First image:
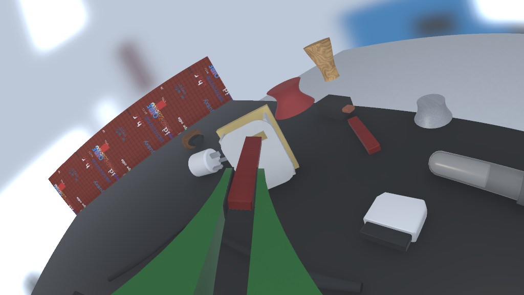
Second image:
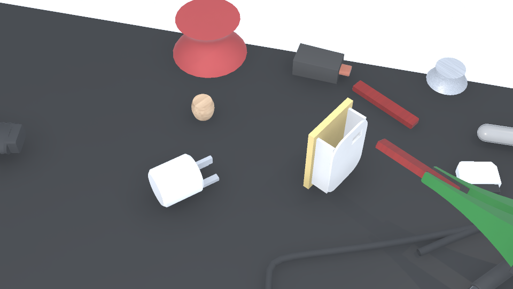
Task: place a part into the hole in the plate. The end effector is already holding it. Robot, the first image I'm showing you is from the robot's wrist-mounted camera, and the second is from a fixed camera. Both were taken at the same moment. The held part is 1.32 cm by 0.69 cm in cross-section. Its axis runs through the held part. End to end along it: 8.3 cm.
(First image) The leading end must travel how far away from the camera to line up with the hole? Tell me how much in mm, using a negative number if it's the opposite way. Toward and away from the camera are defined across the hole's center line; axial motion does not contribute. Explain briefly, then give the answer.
The first image: leading end at (253, 139), hole at (258, 138)
The second image: leading end at (379, 142), hole at (357, 136)
Let g be the gap along the axis, d the offset away from the first image's camera, and s the offset to the right in the first image
s ≈ -3.9 mm
In the first image it looks 1.8 mm out along the axis: 0.4 g + 0.92 d + 0.02 s = 1.8
In the second image it looks 20.1 mm out along the axis: 0.96 g + 0.09 d + 0.28 s = 20.1
Solving: g = 22.8 mm, d = -7.9 mm
=> 7.9
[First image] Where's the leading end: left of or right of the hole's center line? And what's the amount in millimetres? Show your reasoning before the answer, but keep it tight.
Leading end at (253, 139), hole at (258, 138)
Gap along the axis ≈ 23.0 mm
Pushed straight in, it lands at (255, 129)
Its miss has a component of 4.2 px left
Scale that way ≈ 1.05 px/mm
Offset = 4.2 / 1.05 = 4.0 mm
=> 4.0 mm left
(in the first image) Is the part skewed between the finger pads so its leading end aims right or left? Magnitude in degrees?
2° right
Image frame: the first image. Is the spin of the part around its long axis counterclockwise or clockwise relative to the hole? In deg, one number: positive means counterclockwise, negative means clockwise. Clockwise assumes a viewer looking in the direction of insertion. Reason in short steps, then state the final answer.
Across its leading end, its midline runs from (247, 139) to (260, 140)
Matched to the hole, that would run from (247, 142) to (260, 137)
So it's rolled about 28° clockwise
=> -28
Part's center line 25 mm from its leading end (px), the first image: (250, 154)
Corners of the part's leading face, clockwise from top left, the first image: (247, 136), (260, 137), (260, 142), (247, 142)
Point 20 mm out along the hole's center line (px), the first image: (257, 147)
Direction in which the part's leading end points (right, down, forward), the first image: [0.06, -0.45, 0.89]
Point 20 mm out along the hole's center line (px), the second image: (374, 147)
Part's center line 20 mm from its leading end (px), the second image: (397, 154)
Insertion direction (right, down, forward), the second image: [-0.76, -0.51, 0.41]
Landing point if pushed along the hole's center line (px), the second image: (359, 130)
